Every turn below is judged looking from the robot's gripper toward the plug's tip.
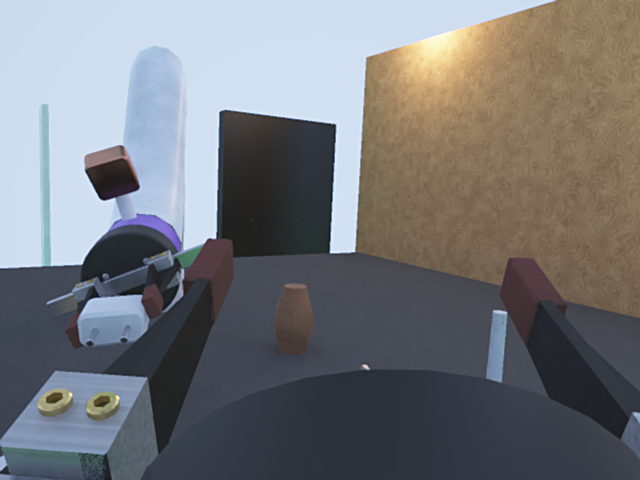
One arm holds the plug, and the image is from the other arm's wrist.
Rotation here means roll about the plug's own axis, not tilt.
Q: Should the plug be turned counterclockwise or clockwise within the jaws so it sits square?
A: clockwise
